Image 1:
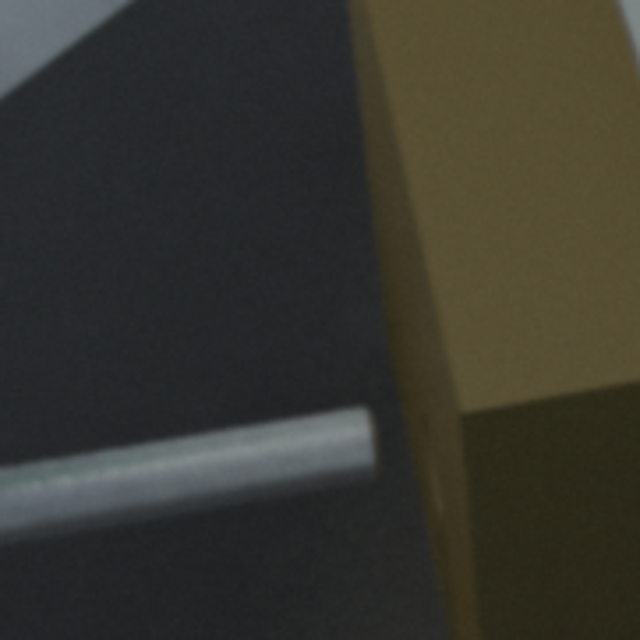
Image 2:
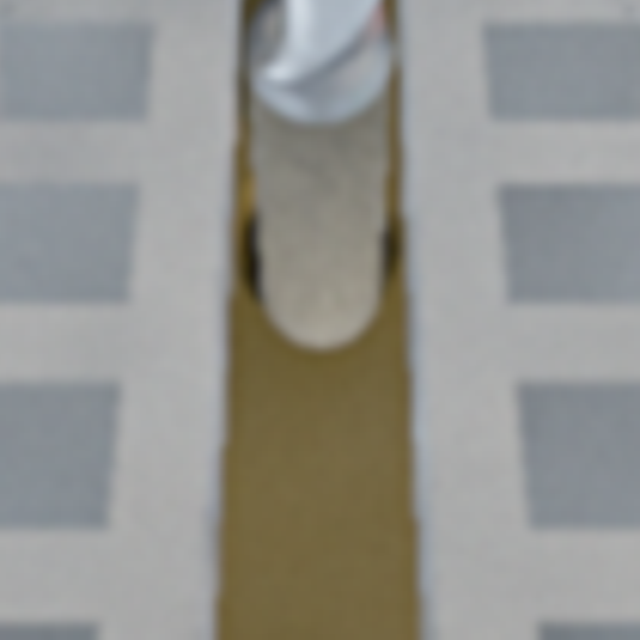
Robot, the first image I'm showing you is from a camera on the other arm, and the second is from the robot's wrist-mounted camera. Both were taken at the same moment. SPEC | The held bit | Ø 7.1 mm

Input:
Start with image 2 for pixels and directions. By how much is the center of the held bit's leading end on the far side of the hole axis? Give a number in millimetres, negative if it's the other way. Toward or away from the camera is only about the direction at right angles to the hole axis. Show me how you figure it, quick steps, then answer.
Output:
Image 2: leading end at (321, 287), hole at (316, 233)
Image 1: leading end at (377, 442), hole at (432, 466)
Let g be the gap along the axis, d the offset away from image 2's camera, and s the offset to the right in image 2
s ≈ 0.3 mm
In image 2 it looks -3.0 mm out along the axis: 0.33 g + 0.94 d = -3.0
In image 1 it looks 4.8 mm out along the axis: 1.0 g + 0.04 d + 0.03 s = 4.8
Solving: g = 5.0 mm, d = -4.9 mm
=> -4.9
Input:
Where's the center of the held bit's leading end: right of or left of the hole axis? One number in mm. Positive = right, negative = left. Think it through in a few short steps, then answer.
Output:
Leading end at (321, 287), hole at (316, 233)
Gap along the axis ≈ 5.0 mm
Pushed straight in, it lands at (321, 314)
Its miss has a component of 4.7 px right
Scale that way ≈ 15.92 px/mm
Offset = 4.7 / 15.92 = 0.3 mm
=> 0.3
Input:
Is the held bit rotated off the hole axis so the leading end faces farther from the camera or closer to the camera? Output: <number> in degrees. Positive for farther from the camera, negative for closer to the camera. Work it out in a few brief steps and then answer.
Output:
Leading end at (321, 287)
30 mm back along its center line: (319, 103)
If it were straight, that would be at (321, 87)
The difference has a component of 15.5 px closer to the camera
At about 19.43 px/mm, that's 15.5 / 19.43 = 0.8 mm
Its rear end leans asin(0.8 / 30) = 2° that way, so its leading end points farther from the camera
=> 2
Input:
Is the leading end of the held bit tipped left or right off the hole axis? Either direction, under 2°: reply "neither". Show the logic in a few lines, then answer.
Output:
Leading end at (321, 287)
30 mm back along its center line: (319, 103)
If it were straight, that would be at (321, 87)
The difference has a component of 2.0 px left
At about 19.66 px/mm, that's 2.0 / 19.66 = 0.1 mm
Its rear end leans asin(0.1 / 30) = 0° that way
=> neither
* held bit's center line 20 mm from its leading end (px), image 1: (166, 478)
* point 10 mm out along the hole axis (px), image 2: (316, 174)
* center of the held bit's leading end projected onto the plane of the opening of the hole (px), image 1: (428, 432)
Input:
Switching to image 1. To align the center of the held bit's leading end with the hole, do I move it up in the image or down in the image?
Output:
down
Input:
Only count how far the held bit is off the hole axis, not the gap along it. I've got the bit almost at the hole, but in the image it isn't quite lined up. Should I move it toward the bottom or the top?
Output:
bottom
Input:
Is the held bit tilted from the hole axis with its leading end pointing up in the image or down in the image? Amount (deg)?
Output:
1° down
